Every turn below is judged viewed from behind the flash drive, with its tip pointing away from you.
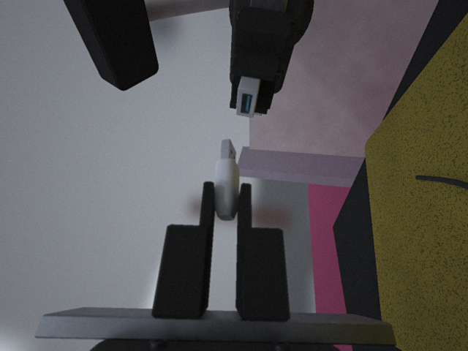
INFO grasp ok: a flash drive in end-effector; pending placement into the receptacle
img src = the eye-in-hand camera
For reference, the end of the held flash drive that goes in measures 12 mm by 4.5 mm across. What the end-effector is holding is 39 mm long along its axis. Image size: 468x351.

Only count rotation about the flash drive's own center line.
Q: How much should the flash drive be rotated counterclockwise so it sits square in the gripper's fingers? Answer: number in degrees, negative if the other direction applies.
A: -18.3
